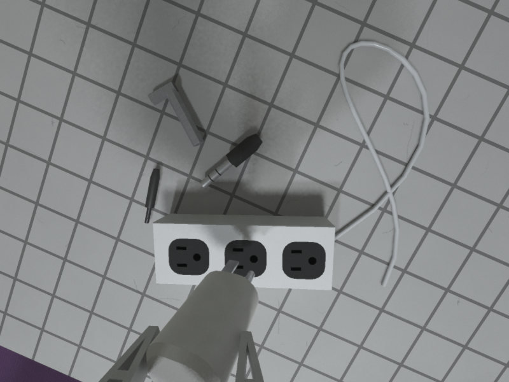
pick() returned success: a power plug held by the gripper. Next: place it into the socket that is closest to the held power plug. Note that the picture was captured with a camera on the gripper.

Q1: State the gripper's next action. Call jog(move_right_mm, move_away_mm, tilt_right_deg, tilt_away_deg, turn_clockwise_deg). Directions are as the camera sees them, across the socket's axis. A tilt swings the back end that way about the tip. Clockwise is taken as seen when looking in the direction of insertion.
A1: jog(0.0, 0.0, 13, -13, 0)
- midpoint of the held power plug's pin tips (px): (242, 271)
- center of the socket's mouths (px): (245, 258)
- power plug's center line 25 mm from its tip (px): (224, 301)
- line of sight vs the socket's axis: 25 degrees
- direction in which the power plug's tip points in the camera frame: [0.31, -0.28, 0.91]
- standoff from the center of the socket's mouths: 0.018 m
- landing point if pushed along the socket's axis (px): (245, 258)
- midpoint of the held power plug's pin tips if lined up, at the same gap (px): (242, 271)
